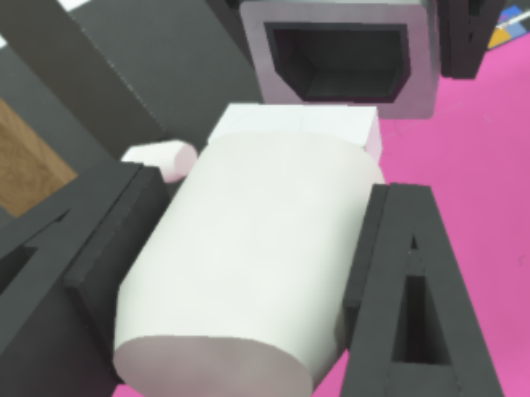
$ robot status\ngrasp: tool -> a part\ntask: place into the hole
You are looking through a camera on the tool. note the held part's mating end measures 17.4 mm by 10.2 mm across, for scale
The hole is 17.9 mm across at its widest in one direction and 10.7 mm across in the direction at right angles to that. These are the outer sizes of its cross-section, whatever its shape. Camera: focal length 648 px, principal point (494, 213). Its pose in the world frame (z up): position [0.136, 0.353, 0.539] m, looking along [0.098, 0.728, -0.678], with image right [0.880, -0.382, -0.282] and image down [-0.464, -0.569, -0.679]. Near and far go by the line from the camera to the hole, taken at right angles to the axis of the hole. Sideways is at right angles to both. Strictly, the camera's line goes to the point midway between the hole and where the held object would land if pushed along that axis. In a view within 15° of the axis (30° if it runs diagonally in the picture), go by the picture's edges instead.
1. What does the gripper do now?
It's lined up and straight, so guide it straight in.
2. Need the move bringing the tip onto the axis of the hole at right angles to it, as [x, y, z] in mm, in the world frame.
[0.0, 0.0, 0.0]
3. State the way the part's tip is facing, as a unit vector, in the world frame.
[0.40, 0.91, -0.06]
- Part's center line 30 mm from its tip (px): (232, 334)
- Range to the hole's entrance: 9.9 cm
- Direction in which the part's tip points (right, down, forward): [0.03, -0.66, 0.75]
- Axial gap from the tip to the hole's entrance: 18.8 mm
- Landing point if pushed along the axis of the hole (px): (342, 64)
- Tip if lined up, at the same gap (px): (311, 139)
